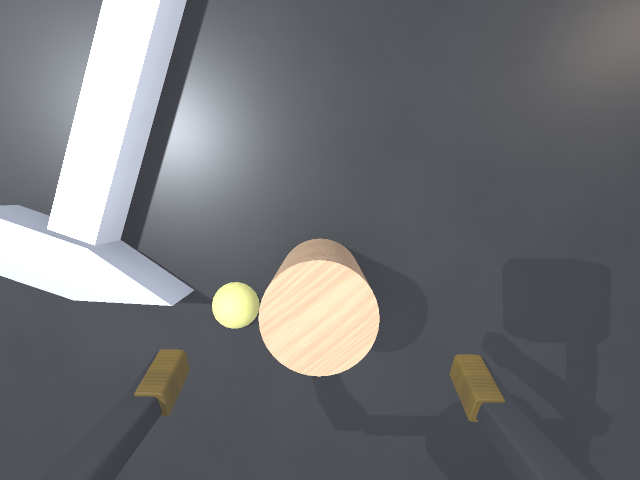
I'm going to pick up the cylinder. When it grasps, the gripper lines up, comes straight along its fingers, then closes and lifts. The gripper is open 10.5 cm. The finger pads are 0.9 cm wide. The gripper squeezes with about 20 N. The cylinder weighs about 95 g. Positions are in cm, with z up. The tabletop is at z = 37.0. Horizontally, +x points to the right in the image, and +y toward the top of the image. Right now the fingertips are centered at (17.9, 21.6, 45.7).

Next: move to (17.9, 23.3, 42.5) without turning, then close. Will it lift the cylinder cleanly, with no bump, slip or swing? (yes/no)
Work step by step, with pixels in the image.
Open fingertips: (213, 295) and (428, 298)
Their height above the table: 5.5 cm
Way in: clear.
The fingers overlap it by 2.2 cm from their tips.
Width at the pads: 5.1 cm
Once gripped, the pads press on it head-on.
Weight: about 95 g
Center of mass: (319, 294)
The pads can hold that.
Answer: yes

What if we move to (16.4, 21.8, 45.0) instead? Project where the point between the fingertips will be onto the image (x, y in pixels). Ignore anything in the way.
(284, 351)

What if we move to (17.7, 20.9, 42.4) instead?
(317, 342)
